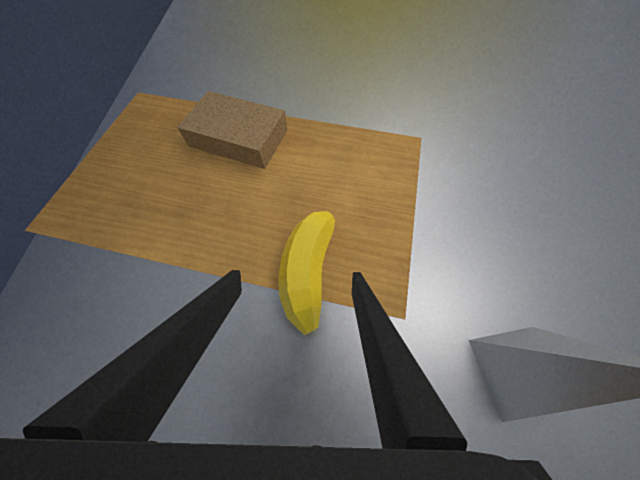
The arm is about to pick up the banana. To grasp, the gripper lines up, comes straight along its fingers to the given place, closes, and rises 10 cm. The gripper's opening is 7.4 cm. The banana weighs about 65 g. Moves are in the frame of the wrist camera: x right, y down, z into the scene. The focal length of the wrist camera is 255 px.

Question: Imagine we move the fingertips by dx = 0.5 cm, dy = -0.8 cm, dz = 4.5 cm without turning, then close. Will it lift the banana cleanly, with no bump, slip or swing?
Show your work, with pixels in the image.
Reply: Open fingertips: [264, 262] and [351, 264]
Their height above the table: 1.7 cm
Way in: clear.
The fingers overlap it by 2.5 cm from their tips.
Width at the pads: 3.5 cm
Once gripped, the pads press on it head-on.
Weight: about 65 g
Center of mass: [305, 262]
The pads can hold that.
Answer: Yes.

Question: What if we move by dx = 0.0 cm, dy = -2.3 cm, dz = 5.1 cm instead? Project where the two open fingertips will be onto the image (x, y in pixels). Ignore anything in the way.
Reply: [259, 245] and [344, 247]

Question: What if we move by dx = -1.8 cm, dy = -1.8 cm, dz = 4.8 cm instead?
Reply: [237, 251] and [323, 252]

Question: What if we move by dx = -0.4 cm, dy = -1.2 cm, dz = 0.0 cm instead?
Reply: [235, 263] and [346, 264]

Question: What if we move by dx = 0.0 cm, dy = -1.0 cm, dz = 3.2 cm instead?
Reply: [253, 262] and [346, 264]
